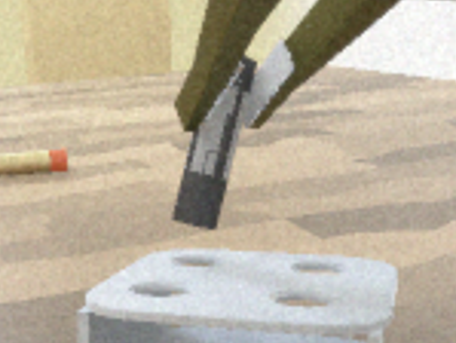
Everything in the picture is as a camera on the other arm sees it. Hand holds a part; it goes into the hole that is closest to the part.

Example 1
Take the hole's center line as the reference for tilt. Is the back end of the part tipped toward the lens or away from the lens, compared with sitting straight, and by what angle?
Away from the lens, 8°
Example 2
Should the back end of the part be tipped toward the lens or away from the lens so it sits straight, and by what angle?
Toward the lens, 8°
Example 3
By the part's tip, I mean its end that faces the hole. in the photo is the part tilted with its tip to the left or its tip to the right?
left
